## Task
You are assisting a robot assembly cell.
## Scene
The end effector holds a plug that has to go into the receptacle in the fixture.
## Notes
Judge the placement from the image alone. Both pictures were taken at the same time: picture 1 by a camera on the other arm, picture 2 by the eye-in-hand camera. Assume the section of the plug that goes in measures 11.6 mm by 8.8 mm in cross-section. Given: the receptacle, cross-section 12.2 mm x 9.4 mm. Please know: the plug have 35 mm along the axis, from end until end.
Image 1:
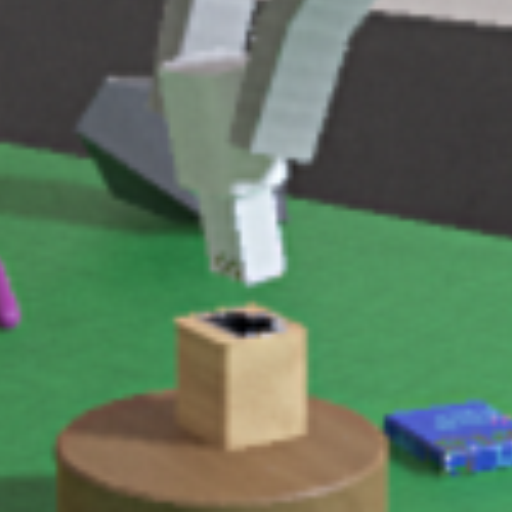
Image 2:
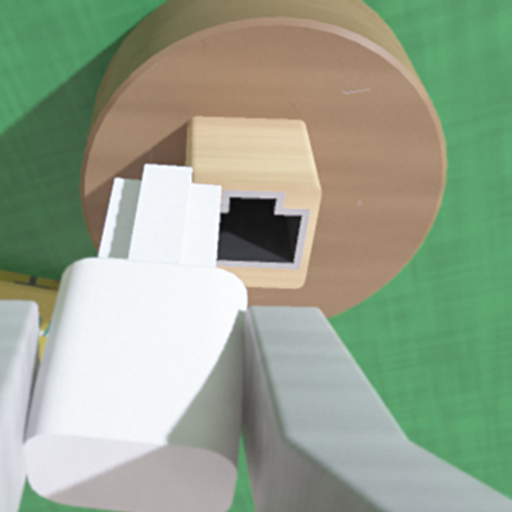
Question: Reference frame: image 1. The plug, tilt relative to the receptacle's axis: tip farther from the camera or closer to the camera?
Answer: Farther

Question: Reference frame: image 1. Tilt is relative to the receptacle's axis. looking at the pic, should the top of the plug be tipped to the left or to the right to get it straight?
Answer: right

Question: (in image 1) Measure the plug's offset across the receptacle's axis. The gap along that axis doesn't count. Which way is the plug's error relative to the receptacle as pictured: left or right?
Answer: Right

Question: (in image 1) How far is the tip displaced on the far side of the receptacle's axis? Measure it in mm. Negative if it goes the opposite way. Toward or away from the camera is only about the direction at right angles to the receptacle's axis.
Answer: 12.5

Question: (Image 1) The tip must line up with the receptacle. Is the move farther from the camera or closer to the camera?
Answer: Closer
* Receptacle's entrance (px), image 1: (240, 324)
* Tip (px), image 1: (247, 272)
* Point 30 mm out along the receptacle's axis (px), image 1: (241, 135)
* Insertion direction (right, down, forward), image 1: [0.00, 0.96, 0.29]
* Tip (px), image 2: (167, 203)
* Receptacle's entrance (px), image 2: (248, 237)
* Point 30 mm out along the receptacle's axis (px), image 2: (264, 419)
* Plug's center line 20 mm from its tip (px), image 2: (148, 341)
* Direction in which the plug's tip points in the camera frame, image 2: [0.13, -0.76, 0.64]
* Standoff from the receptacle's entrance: 4.9 mm
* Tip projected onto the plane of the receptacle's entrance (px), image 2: (168, 181)
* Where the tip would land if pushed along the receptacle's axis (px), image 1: (246, 301)

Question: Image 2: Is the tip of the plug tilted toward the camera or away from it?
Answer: toward

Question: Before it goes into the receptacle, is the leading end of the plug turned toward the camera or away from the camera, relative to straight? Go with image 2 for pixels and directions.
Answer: toward
